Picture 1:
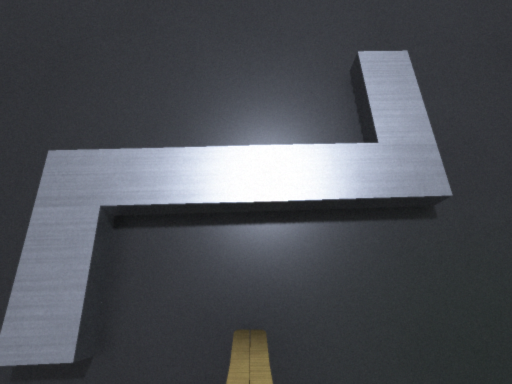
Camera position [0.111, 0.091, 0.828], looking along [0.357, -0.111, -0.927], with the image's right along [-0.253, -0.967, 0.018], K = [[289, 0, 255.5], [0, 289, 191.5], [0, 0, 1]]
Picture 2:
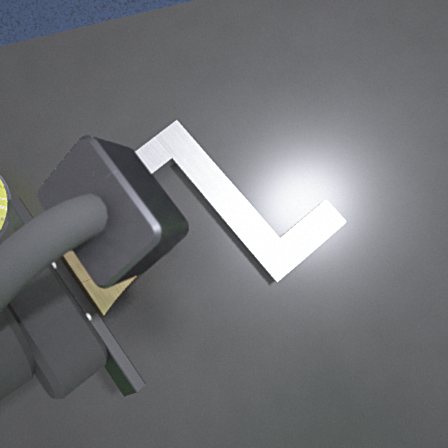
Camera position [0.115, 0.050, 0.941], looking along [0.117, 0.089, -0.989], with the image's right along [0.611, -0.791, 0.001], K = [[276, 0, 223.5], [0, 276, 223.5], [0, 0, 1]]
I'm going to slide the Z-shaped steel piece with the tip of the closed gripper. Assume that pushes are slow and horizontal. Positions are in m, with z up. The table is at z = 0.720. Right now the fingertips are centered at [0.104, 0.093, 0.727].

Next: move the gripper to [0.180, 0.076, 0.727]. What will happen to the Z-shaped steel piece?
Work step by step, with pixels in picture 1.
The push goes from [250, 333] to [244, 127].
In picture 1, it goes mostly up.
The center of mass is at [247, 179].
The push's line passes through the center of mass.
Pushing up, through the center of mass, slides it with almost no turn.
Answer: It slides along with almost no turn.

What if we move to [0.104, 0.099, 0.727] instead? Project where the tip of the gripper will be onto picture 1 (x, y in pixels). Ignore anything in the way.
[232, 338]
